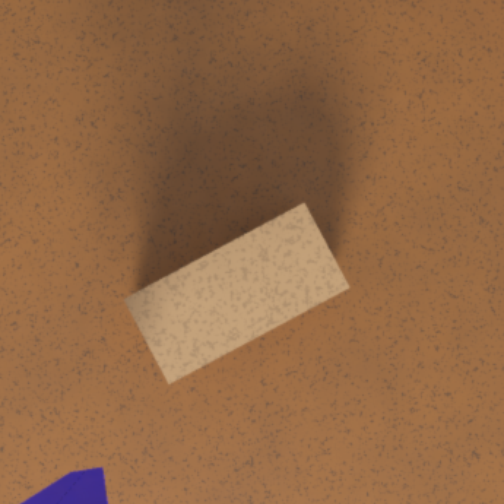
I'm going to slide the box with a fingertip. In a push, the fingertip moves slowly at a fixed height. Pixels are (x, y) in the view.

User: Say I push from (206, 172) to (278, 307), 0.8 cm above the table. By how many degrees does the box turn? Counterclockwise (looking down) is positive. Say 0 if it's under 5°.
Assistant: -44
